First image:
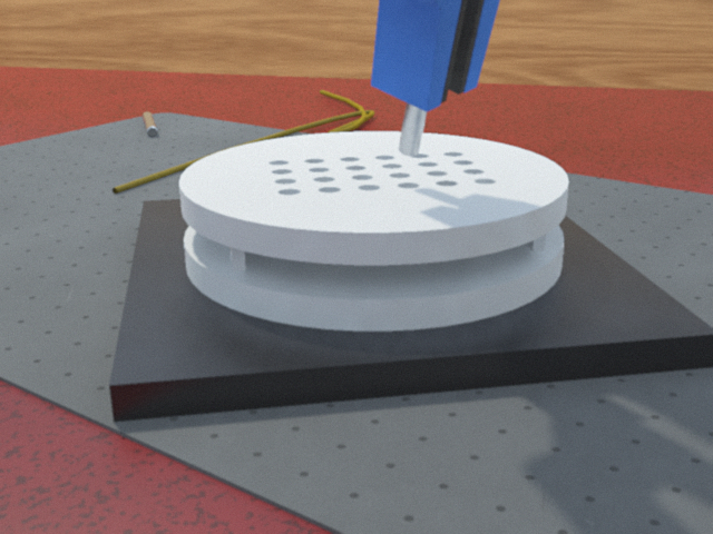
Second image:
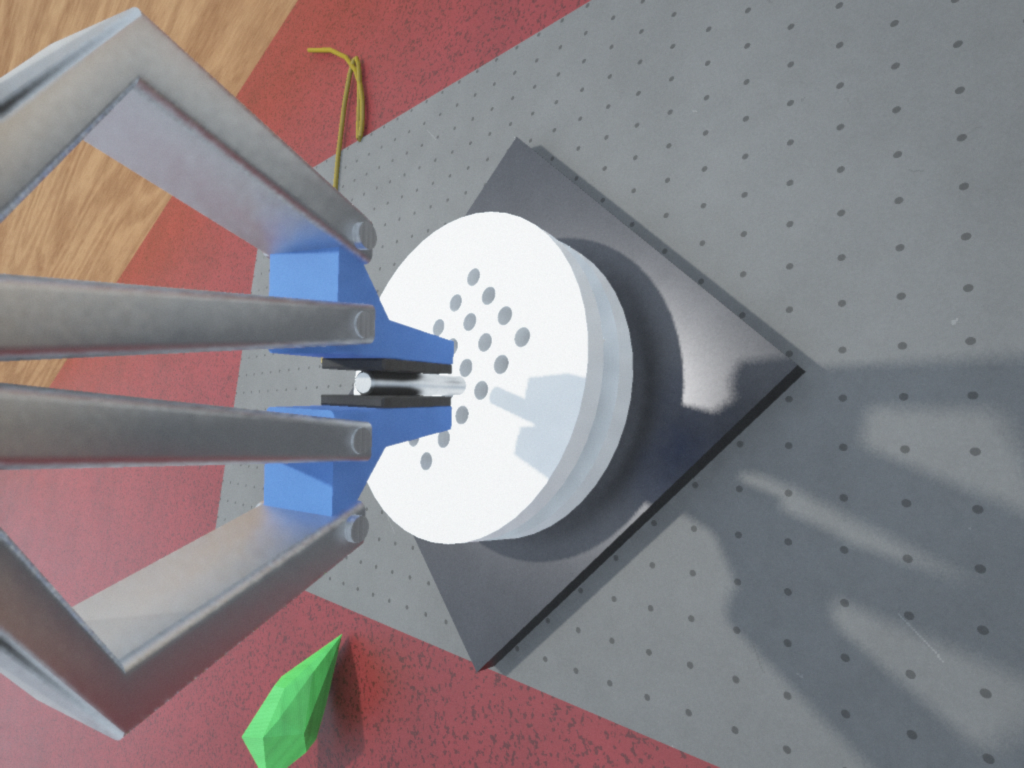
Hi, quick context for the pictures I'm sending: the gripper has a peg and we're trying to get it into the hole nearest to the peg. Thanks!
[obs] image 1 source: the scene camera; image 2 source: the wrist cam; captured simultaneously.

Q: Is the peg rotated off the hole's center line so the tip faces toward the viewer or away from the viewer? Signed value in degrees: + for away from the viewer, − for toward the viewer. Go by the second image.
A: 18
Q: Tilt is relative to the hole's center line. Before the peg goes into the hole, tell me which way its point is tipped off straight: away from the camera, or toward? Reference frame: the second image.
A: Away
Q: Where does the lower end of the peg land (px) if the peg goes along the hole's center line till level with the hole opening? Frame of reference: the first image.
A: [407, 185]
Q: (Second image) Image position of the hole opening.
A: [481, 390]
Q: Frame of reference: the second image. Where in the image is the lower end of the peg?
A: [459, 385]
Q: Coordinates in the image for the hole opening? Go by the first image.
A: [408, 185]
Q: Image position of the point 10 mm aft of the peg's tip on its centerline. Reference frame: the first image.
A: [415, 115]
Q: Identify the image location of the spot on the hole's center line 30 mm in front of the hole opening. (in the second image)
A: [393, 370]
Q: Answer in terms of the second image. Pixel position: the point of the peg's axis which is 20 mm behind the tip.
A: [415, 384]
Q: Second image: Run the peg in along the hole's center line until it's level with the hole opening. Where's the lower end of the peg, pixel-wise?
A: [480, 390]
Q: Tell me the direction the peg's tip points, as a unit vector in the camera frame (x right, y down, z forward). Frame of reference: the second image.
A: [0.42, 0.01, 0.91]
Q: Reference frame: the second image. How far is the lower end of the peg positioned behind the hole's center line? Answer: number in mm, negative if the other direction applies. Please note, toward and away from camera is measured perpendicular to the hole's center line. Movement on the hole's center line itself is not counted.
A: 0.1
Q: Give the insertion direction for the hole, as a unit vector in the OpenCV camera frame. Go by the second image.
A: [0.65, 0.15, 0.75]
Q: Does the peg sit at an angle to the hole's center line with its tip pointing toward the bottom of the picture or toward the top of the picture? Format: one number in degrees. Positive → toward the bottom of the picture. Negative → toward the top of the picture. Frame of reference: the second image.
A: -6
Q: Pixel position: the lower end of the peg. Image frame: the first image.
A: [408, 151]
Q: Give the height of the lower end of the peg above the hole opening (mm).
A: 8.4
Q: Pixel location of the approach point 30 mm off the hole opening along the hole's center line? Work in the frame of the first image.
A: [409, 61]
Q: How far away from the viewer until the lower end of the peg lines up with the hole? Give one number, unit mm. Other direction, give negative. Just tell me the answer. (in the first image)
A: 0.0
